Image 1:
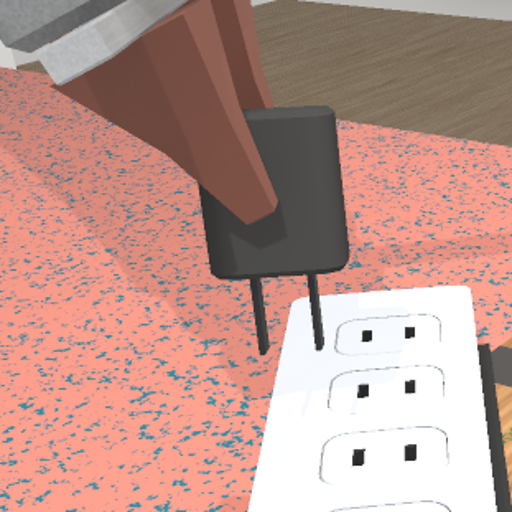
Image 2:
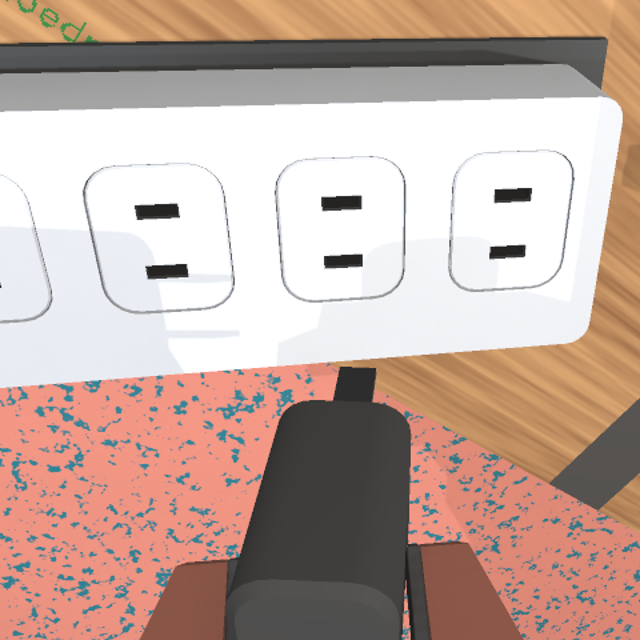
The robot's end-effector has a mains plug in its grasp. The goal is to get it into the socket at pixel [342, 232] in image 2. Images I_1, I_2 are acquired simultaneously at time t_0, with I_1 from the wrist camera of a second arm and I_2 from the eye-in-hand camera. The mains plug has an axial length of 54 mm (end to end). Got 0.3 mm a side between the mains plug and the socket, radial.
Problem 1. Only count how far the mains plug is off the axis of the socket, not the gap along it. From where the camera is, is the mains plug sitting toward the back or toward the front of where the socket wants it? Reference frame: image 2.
back
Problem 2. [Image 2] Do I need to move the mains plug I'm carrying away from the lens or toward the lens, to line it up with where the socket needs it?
I need to move it toward the lens.
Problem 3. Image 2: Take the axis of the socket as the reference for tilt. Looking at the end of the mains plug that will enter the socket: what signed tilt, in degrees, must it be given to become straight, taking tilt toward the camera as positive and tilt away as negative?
2°
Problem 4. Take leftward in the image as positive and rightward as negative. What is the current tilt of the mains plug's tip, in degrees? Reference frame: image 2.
-12°
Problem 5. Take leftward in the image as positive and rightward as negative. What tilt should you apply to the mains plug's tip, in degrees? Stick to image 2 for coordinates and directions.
12°
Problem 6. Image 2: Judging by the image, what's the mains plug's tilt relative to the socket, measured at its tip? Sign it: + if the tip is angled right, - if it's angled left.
12°
